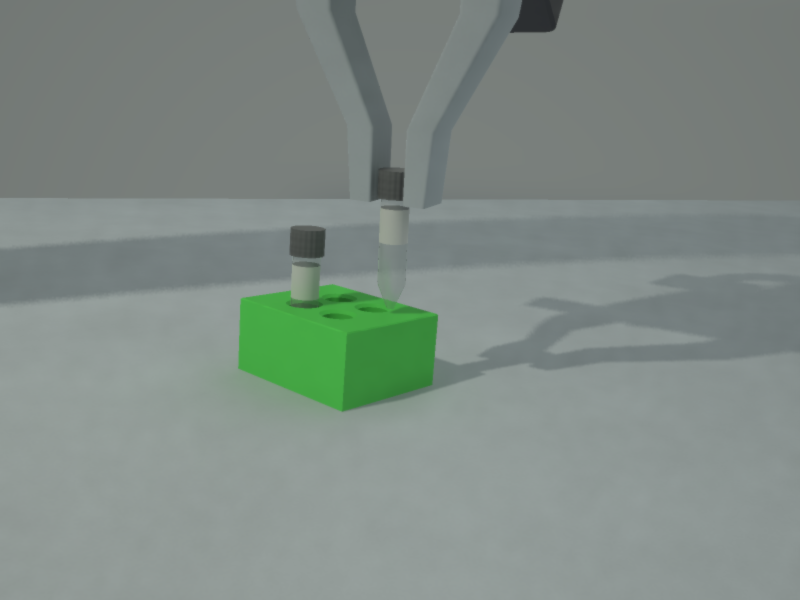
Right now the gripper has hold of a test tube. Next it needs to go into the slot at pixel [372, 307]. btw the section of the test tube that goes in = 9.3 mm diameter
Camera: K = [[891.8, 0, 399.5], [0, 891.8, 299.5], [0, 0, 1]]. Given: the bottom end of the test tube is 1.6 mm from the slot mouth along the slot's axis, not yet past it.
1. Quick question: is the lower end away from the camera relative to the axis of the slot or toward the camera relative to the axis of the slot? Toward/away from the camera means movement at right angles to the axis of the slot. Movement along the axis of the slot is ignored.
toward
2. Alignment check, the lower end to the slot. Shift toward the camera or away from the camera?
away
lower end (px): [390, 308]
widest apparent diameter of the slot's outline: 30 px
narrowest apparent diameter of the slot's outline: 7 px
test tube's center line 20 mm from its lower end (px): [393, 248]
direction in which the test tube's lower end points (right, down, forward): [-0.05, 0.96, 0.27]
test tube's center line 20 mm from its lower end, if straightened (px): [394, 248]
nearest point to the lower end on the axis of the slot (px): [373, 303]
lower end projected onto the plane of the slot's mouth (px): [389, 312]
